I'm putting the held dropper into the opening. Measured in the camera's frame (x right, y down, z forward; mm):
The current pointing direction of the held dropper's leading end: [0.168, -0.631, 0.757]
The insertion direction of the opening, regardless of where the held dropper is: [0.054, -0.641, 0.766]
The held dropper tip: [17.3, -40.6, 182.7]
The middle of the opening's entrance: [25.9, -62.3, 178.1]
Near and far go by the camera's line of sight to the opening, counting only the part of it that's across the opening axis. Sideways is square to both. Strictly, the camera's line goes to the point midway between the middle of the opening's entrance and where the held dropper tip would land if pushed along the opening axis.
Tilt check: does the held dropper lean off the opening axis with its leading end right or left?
right
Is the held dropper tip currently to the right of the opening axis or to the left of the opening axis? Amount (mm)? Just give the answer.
11.1 mm left
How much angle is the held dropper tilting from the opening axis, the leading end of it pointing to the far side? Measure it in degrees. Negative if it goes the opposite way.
1.1
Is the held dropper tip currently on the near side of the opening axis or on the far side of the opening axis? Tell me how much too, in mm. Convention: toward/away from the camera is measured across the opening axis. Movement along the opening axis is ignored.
18.1 mm to the far side
